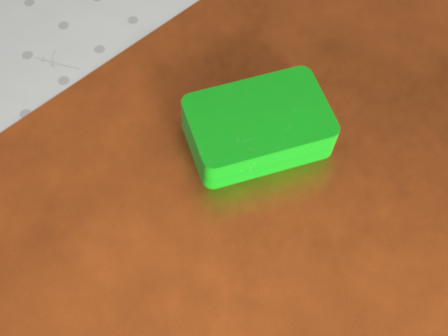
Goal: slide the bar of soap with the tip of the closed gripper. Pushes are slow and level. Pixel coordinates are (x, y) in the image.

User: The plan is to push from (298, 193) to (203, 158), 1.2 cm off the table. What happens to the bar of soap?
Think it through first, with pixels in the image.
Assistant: In the image, it goes mostly left.
The center of mass is at (257, 126).
The push's line passes below the center of mass.
Pushing left, below the center of mass, turns it clockwise.
Answer: It slides, and turns clockwise by about 25° (seen from above).
